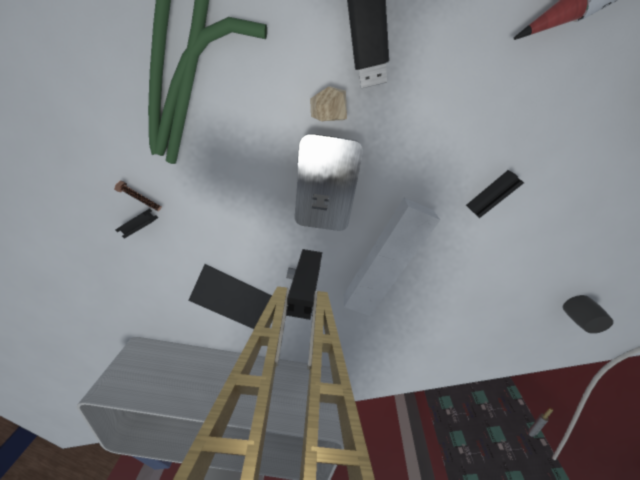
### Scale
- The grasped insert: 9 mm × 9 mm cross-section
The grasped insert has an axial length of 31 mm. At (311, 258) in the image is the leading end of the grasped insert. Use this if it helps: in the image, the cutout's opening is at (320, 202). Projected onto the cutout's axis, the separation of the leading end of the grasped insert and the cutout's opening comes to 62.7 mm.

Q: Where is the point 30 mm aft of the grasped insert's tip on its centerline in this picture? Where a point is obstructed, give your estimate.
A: (299, 306)
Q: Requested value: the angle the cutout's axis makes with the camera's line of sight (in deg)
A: 23°
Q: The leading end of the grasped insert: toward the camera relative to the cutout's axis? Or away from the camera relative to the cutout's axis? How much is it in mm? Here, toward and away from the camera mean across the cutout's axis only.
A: Away, 1.0 mm
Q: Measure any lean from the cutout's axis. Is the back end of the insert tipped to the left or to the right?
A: left
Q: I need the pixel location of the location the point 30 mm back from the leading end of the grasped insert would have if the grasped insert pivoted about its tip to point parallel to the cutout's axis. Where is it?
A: (303, 306)
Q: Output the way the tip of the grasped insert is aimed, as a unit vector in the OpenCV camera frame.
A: [0.12, -0.52, 0.85]
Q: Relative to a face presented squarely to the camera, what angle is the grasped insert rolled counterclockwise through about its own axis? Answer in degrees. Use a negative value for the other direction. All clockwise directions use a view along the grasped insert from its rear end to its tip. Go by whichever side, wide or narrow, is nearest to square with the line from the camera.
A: +5
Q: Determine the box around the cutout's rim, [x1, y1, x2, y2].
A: [311, 193, 328, 210]
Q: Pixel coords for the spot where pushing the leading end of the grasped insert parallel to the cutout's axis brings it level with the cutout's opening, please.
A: (320, 203)
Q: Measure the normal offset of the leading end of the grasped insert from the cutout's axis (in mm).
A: 1.0 mm
